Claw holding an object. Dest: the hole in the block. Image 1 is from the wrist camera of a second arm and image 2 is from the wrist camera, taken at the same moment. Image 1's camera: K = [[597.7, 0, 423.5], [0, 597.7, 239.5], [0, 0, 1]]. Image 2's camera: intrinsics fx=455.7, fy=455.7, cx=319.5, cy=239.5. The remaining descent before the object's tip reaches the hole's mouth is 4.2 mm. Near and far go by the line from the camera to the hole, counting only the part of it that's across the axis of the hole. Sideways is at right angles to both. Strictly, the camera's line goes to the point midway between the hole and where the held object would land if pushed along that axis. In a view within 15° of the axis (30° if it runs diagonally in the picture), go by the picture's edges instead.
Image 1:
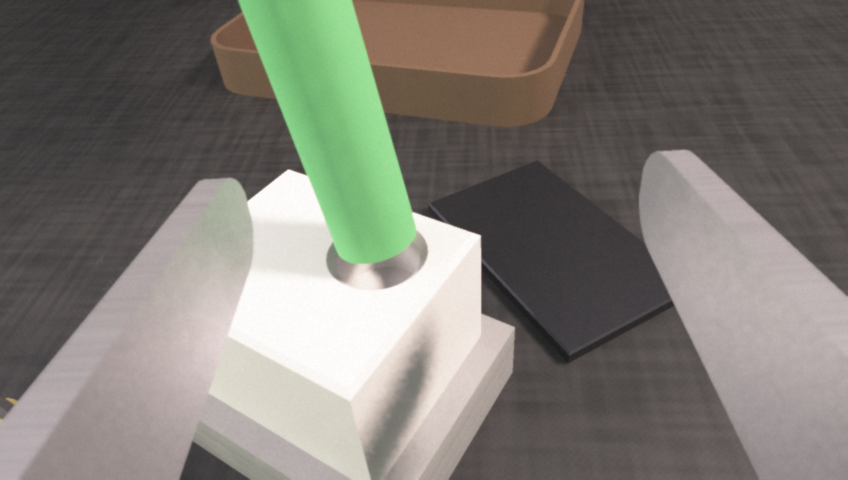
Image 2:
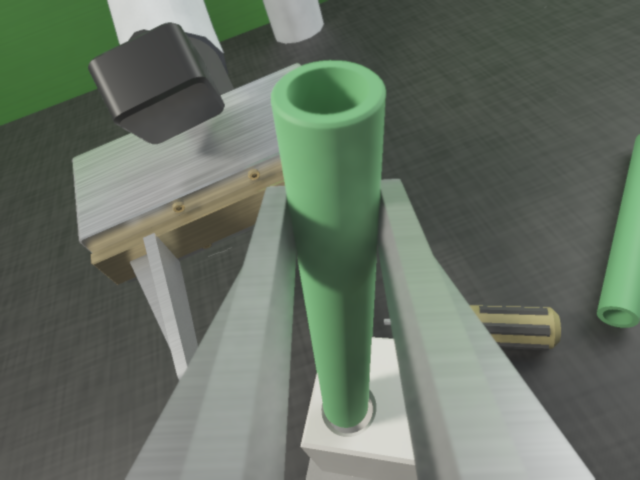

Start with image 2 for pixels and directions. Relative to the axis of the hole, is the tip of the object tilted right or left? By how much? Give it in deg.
Left, 8°
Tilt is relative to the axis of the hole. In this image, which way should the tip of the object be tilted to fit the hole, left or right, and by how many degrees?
Right, 8 degrees
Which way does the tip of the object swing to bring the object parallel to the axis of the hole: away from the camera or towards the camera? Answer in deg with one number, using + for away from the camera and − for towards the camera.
-6
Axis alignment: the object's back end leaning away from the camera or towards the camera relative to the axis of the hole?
Towards
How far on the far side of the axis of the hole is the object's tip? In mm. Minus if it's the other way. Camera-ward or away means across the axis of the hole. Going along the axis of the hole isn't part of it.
0
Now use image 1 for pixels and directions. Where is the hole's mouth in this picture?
(377, 253)
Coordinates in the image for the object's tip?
(376, 237)
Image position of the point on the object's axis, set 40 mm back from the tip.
(310, 41)
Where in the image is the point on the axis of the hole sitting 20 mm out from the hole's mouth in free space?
(364, 173)
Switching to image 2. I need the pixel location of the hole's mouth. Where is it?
(348, 407)
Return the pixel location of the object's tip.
(345, 404)
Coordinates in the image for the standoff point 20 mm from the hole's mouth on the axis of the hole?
(337, 386)
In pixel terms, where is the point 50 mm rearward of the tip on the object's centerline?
(342, 342)
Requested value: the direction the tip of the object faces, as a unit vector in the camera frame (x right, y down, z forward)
[0.06, 0.63, 0.78]
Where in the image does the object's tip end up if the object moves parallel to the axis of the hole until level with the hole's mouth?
(347, 408)
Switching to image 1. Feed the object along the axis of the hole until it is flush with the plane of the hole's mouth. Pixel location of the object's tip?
(378, 252)
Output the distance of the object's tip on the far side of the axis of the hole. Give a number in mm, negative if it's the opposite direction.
0
